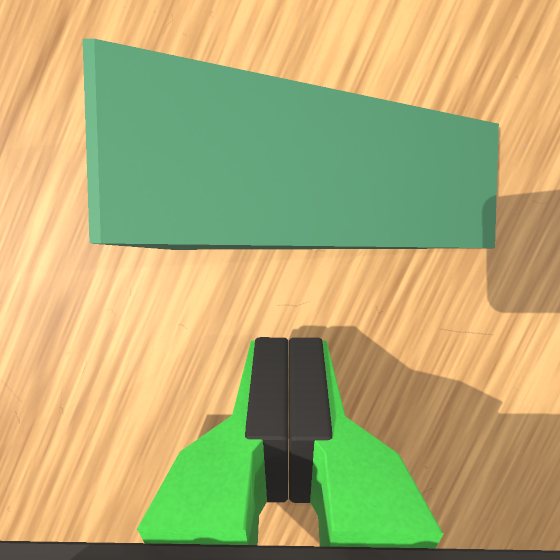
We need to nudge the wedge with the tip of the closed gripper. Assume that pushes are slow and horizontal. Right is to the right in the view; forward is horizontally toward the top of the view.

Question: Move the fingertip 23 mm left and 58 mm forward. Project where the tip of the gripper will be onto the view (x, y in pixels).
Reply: (203, 152)

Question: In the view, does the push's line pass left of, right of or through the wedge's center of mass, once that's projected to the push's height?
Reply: Left of it

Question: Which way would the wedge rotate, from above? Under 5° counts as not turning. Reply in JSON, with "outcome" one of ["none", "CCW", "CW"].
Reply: {"outcome": "CW"}
